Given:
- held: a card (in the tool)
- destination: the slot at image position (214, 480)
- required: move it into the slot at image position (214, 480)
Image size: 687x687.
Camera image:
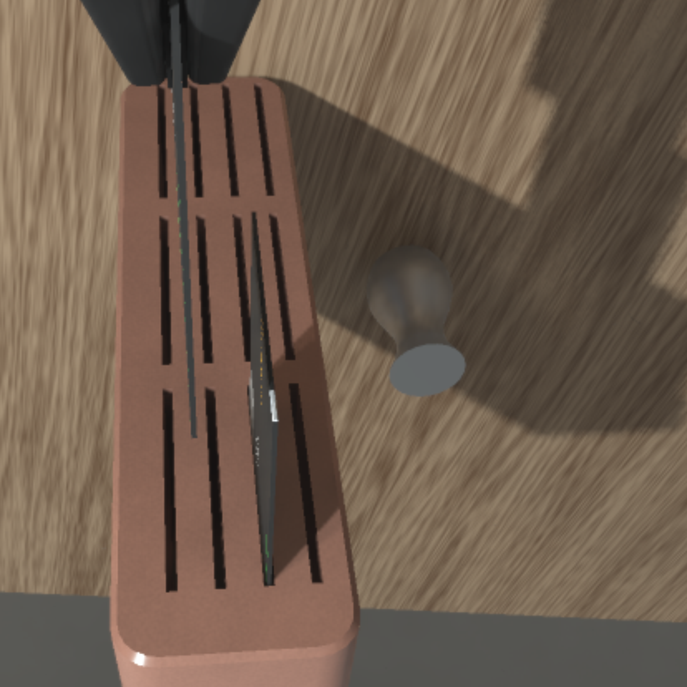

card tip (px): (187, 320)
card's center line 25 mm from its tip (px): (181, 201)
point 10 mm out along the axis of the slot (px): (213, 452)
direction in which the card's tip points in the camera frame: [-0.05, 0.61, 0.79]
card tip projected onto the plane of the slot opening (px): (198, 502)

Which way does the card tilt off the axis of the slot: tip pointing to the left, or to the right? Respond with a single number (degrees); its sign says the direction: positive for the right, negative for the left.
-1

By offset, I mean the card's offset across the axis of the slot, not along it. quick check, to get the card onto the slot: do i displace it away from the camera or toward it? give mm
away from the camera, 6 mm

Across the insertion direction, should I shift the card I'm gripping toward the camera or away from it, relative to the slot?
I should shift it away from the camera.

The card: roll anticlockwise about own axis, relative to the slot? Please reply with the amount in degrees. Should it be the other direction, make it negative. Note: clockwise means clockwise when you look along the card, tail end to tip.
1
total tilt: 1°
